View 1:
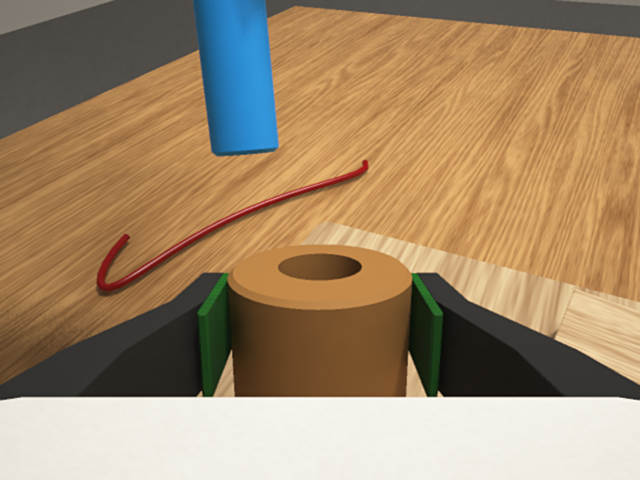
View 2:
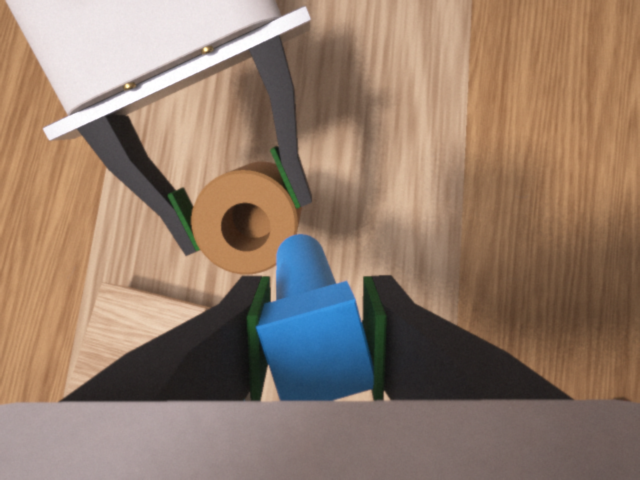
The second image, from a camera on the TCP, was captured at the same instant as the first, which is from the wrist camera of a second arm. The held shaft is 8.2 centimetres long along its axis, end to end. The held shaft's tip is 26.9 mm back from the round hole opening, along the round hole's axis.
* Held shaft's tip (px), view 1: x=246, y=153
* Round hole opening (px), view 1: x=319, y=265
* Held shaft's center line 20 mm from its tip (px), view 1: x=237, y=75
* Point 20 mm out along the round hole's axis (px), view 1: x=319, y=187
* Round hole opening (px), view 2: x=245, y=227
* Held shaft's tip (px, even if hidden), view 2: x=300, y=256
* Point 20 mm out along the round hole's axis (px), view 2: x=238, y=237
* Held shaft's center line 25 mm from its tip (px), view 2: x=304, y=276
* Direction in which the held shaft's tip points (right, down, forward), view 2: [-0.09, -0.22, 0.97]
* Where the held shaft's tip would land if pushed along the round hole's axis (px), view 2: x=302, y=241
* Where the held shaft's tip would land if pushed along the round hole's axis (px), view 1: x=250, y=249
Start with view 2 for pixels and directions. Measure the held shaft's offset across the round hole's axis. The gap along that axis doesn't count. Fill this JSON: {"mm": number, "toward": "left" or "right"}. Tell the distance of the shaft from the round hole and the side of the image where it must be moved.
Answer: {"mm": 24.2, "toward": "left"}
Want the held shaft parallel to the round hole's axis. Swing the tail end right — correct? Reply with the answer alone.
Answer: No
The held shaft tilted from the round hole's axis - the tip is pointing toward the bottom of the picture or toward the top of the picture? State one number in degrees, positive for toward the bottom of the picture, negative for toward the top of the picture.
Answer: -0.6
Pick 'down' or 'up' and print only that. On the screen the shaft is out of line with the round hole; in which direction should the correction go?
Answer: up
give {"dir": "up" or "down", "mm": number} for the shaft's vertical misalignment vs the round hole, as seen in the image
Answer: {"dir": "down", "mm": 6.2}
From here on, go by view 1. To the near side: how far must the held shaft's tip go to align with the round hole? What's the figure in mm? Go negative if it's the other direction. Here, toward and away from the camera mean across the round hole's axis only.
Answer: 16.8
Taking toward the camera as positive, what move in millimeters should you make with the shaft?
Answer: 16.8 mm
